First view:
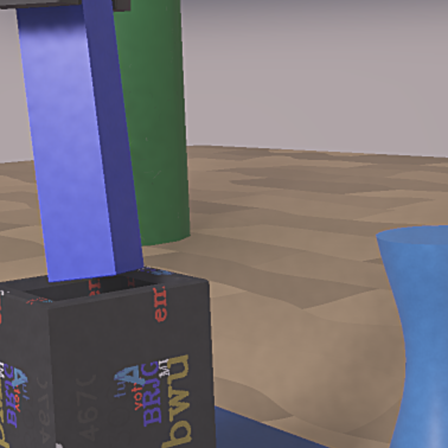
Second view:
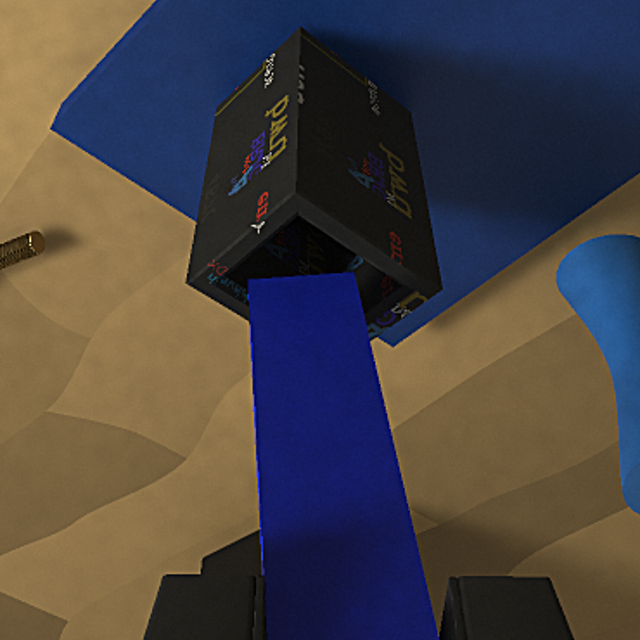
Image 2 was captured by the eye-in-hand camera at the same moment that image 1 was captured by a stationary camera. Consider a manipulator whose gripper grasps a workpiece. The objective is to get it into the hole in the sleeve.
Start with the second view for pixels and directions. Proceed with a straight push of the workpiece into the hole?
No. Swing the workpiece's tail end 6.3 degrees to the left and 6.2 degrees away from the viewer, pivoting on its tip. Roll it 41.6 degrees clockwise, as seen from its tail end. Move the workpiece 2.1 mm to the right. Then guide it straight in.

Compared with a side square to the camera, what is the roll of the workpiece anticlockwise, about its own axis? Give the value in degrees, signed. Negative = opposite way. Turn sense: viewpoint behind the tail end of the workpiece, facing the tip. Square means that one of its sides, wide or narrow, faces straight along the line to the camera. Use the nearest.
-5.9
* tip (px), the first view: (98, 275)
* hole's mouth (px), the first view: (92, 282)
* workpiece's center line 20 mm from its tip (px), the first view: (84, 162)
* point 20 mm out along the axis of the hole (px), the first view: (85, 170)
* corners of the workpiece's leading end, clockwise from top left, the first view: (48, 282), (82, 275), (144, 268), (115, 275)
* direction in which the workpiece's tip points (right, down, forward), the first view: [0.12, 0.99, 0.00]
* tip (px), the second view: (301, 304)
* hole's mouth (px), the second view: (314, 288)
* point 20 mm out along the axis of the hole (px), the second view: (314, 398)
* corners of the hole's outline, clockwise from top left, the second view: (224, 283), (298, 221), (403, 292), (328, 347)
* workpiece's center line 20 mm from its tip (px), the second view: (315, 407)
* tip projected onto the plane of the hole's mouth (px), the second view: (301, 296)
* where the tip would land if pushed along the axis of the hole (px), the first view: (98, 284)

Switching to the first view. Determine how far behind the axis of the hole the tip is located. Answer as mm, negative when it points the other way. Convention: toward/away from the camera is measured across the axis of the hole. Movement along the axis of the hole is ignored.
-2.6

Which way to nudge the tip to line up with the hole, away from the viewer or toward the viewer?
away
